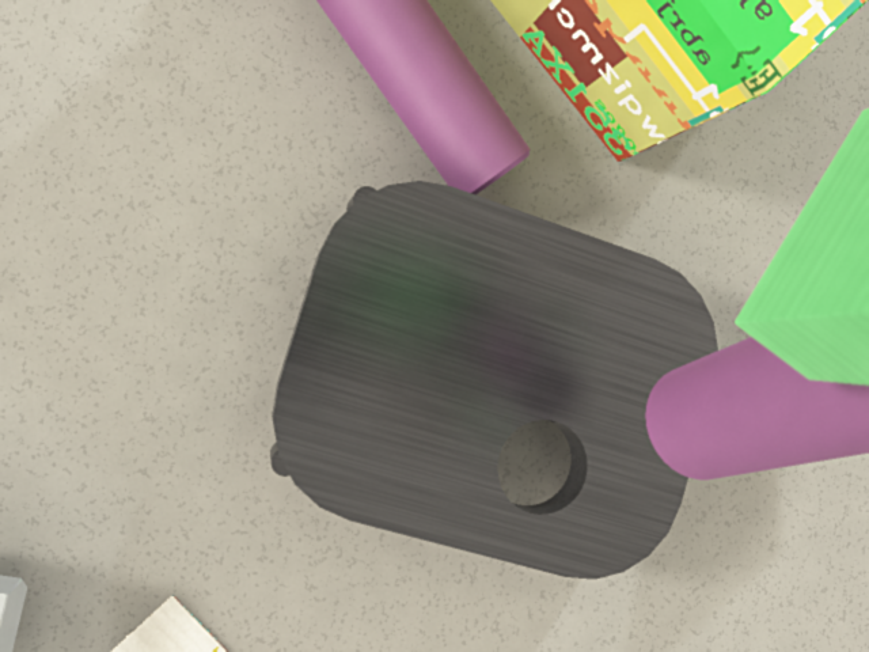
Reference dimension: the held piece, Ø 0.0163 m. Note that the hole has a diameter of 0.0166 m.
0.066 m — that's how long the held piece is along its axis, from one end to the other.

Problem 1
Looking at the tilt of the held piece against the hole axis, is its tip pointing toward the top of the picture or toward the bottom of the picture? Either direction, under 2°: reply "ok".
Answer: down
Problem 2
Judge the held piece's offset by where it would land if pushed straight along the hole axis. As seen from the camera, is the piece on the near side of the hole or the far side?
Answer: far
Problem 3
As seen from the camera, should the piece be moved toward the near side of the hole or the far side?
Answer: near
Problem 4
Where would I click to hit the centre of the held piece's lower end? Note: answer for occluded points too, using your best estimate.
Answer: (695, 423)
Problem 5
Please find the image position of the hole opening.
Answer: (543, 467)
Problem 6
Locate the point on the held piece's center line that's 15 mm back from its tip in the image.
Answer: (757, 404)
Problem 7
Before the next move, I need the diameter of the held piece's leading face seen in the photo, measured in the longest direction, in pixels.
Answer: 104
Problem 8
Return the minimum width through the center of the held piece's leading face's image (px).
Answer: 88
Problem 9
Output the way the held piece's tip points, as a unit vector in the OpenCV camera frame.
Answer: [-0.23, 0.26, 0.94]
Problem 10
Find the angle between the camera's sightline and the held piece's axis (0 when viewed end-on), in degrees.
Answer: 32
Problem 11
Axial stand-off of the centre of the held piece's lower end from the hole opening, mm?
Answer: 30 mm
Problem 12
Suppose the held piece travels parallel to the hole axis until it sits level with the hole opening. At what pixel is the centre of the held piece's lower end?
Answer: (608, 405)
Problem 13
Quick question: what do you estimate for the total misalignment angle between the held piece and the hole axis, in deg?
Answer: 15
